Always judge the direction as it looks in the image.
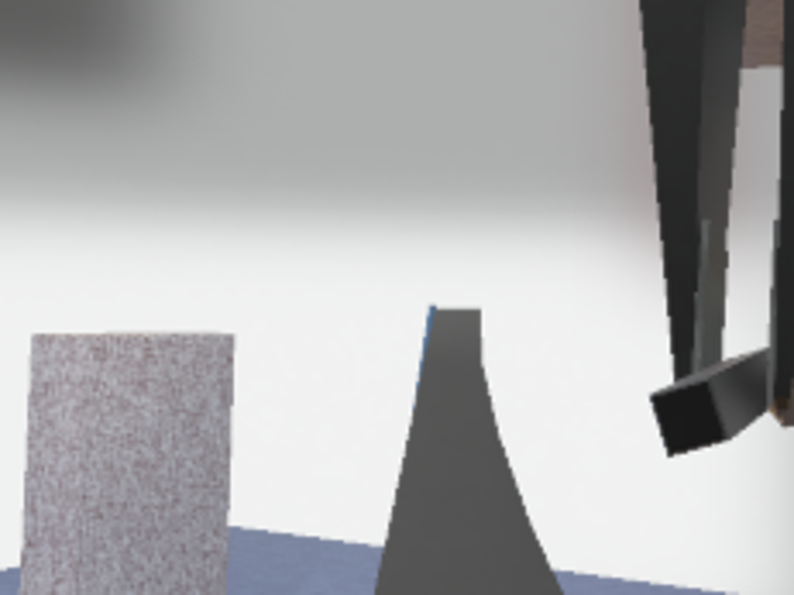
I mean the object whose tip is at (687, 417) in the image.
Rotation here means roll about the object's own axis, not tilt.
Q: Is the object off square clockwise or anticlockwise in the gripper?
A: Anticlockwise
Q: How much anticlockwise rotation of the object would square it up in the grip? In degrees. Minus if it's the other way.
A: -18
